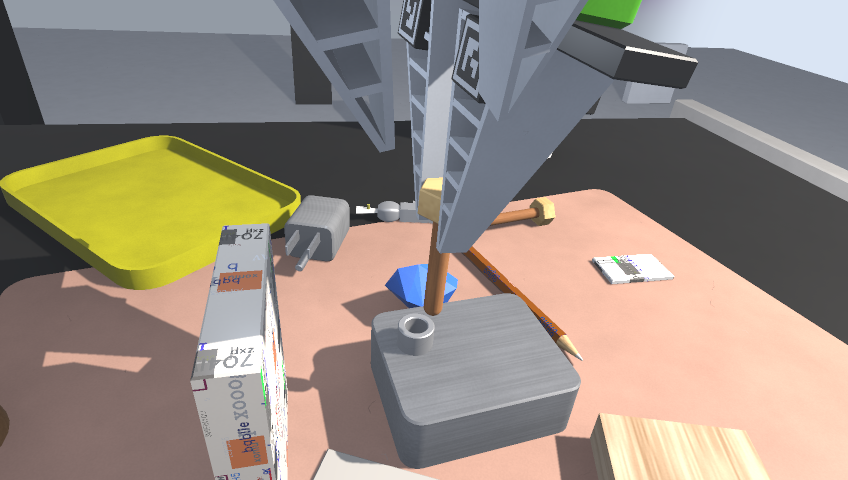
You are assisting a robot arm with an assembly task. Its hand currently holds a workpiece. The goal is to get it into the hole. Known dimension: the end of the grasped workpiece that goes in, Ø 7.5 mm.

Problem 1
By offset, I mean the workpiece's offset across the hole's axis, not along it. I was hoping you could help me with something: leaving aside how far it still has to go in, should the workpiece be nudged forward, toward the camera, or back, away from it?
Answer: back

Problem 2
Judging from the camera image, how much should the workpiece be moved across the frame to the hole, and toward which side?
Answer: 6.0 mm toward the left

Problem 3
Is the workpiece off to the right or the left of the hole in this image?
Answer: The right

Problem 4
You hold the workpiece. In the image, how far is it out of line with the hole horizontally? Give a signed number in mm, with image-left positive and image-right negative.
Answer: -6.0 mm
